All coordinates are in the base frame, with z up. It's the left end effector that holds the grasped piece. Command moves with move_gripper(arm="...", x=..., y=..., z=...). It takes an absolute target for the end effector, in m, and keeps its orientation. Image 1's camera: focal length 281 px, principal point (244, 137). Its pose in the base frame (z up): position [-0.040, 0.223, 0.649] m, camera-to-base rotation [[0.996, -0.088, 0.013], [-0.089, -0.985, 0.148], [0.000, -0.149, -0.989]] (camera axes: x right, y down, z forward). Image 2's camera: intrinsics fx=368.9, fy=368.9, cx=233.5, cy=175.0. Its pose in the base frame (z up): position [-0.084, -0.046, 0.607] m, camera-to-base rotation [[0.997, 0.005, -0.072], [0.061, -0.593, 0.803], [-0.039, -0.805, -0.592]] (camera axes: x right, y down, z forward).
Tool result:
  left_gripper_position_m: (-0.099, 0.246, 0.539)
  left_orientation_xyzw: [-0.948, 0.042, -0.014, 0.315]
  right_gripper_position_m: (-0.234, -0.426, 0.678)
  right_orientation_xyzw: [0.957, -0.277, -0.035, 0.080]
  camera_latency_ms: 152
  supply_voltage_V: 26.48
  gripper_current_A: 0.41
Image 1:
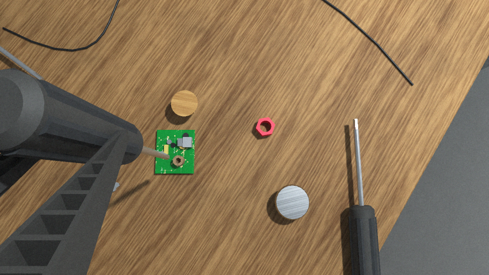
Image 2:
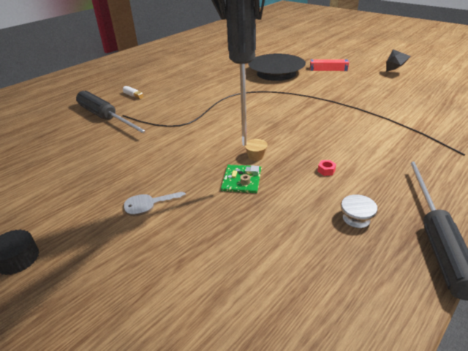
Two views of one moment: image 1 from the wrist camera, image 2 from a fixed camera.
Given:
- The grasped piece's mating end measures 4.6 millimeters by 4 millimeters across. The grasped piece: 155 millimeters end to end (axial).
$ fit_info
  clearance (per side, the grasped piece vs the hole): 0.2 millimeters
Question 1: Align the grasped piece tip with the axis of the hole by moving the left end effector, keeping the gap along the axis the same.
move_gripper(arm="left", x=-0.099, y=0.246, z=0.539)

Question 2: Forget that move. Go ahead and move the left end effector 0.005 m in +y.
move_gripper(arm="left", x=-0.099, y=0.251, z=0.539)
